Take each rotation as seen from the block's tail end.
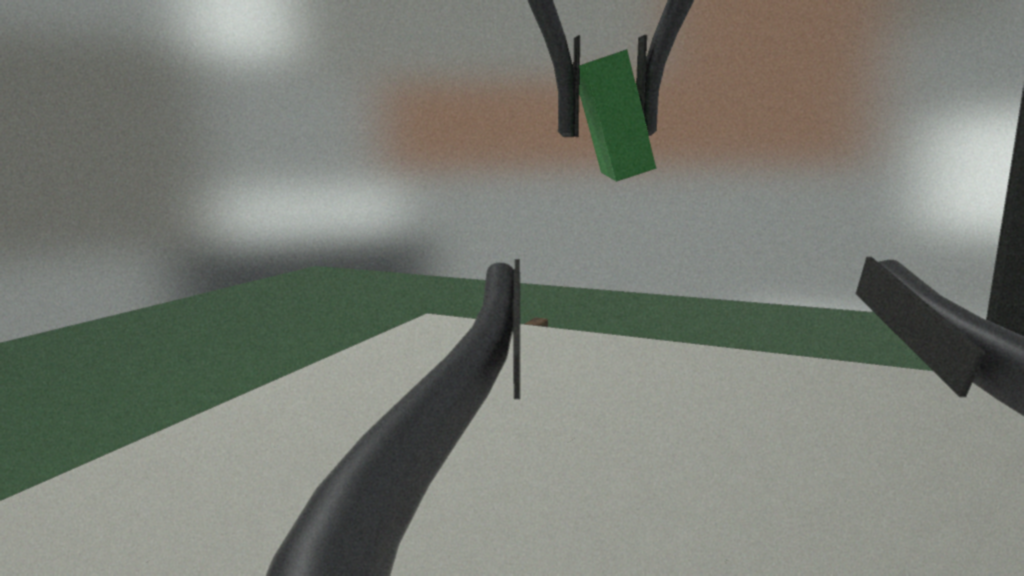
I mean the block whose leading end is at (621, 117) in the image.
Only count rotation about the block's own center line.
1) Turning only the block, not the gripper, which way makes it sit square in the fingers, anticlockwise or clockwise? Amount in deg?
17° anticlockwise

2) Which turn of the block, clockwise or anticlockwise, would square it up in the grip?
anticlockwise
